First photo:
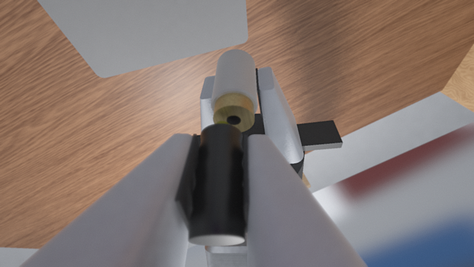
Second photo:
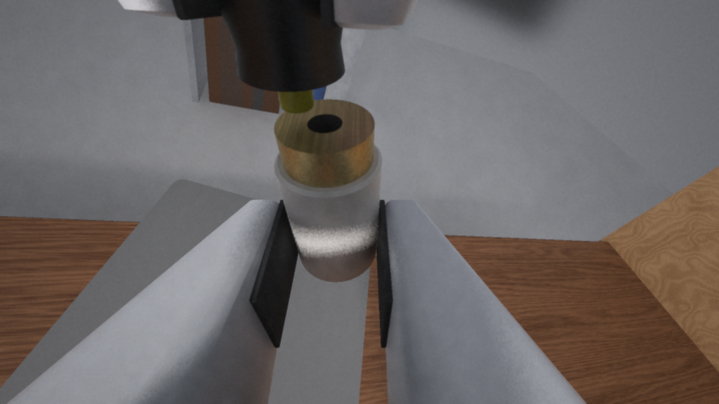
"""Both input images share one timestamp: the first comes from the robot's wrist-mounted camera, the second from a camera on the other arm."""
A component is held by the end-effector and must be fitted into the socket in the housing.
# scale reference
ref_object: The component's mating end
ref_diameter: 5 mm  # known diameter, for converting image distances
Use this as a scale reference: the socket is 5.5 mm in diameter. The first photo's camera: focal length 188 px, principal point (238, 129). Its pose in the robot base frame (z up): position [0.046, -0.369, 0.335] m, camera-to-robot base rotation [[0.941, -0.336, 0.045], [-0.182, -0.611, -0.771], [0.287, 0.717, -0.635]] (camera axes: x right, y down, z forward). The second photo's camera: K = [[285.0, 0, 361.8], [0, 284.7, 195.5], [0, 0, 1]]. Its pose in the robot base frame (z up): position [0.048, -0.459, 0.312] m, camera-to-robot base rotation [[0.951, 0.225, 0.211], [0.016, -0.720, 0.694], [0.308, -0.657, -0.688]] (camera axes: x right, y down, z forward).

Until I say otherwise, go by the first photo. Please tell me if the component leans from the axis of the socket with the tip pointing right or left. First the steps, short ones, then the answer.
Tip at (222, 125)
30 mm back along its center line: (218, 212)
If it were straight, that would be at (214, 213)
The difference has a component of 4.0 px right
At about 3.83 px/mm, that's 4.0 / 3.83 = 1.0 mm
Its back end leans asin(1.0 / 30) = 2° that way, so its tip points left
Final answer: Left
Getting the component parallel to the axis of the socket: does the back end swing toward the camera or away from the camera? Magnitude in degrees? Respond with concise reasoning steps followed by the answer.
Tip at (222, 125)
30 mm back along its center line: (218, 212)
If it were straight, that would be at (214, 213)
The difference has a component of 0.9 px toward the camera
At about 1.03 px/mm, that's 0.9 / 1.03 = 0.9 mm
Its back end leans asin(0.9 / 30) = 2° that way, so its tip points away from the camera
Final answer: Away, 2 degrees
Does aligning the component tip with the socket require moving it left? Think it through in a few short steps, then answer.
Tip at (222, 125), socket at (233, 120)
Gap along the axis ≈ 2.5 mm
Pushed straight in, it lands at (222, 120)
Its miss has a component of 11.0 px left
Scale that way ≈ 2.7 px/mm
Offset = 11.0 / 2.7 = 4.1 mm
Final answer: No
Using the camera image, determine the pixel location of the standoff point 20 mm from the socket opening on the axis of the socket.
(231, 169)
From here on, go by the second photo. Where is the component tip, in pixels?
(297, 105)
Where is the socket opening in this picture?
(324, 123)
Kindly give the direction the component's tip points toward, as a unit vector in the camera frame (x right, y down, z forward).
[-0.04, 0.71, 0.71]
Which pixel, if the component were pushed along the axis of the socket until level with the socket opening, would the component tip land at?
(299, 120)
